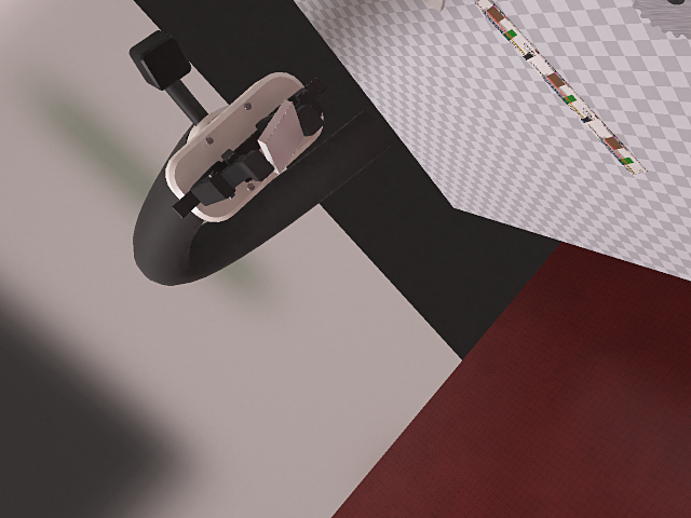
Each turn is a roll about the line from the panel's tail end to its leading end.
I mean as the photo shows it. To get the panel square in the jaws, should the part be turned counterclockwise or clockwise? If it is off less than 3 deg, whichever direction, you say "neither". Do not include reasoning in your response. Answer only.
clockwise

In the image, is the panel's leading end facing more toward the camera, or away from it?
toward
